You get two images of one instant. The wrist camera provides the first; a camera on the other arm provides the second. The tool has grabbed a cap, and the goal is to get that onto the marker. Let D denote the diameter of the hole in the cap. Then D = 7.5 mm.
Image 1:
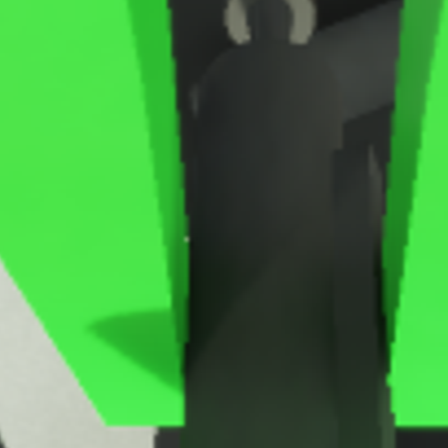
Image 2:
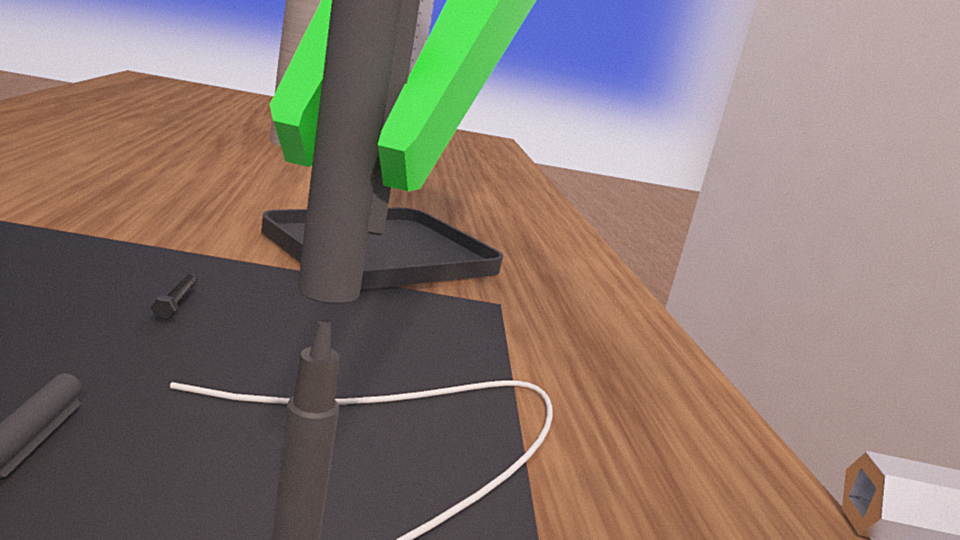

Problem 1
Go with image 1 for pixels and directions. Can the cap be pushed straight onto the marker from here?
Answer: Yes. It's lined up and straight, so guide it straight on.
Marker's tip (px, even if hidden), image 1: x=270, y=59
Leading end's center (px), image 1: x=269, y=99
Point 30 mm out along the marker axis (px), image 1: x=267, y=310
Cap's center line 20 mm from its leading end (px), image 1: x=268, y=267
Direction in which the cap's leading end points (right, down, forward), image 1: [0.00, -0.60, 0.80]
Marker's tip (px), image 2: x=324, y=322
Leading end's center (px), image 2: x=328, y=292
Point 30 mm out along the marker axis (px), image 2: x=349, y=136
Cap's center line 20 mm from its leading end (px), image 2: x=345, y=167
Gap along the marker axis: 5.3 mm
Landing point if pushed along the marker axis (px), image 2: x=324, y=322
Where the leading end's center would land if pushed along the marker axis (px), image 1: x=270, y=59
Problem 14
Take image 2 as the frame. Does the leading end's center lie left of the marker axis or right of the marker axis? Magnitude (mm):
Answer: 0.0 mm
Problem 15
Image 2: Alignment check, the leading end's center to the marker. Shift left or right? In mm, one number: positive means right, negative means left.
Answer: 0.0
